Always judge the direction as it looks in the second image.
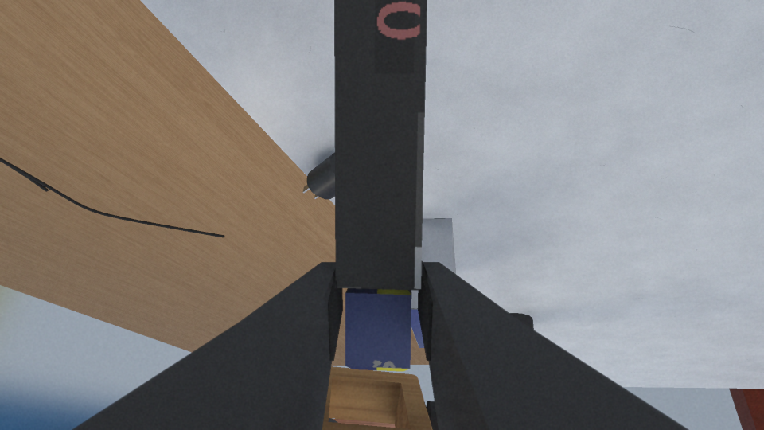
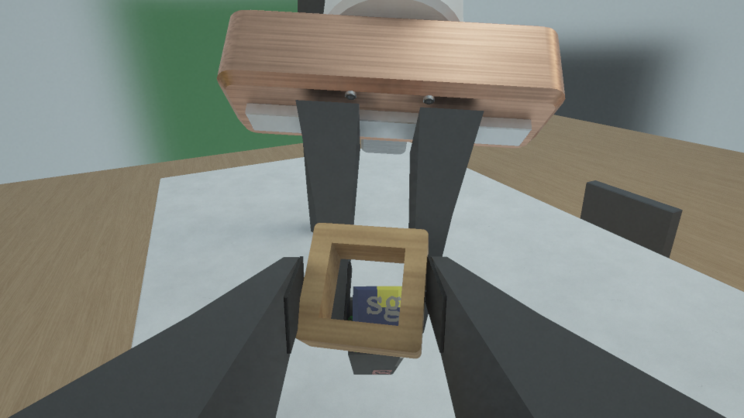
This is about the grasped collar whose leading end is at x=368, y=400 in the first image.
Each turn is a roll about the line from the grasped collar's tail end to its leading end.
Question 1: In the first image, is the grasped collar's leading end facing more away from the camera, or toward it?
Toward
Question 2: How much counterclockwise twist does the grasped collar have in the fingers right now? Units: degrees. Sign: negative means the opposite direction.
-8
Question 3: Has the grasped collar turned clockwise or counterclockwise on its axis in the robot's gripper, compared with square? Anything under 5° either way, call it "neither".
Clockwise
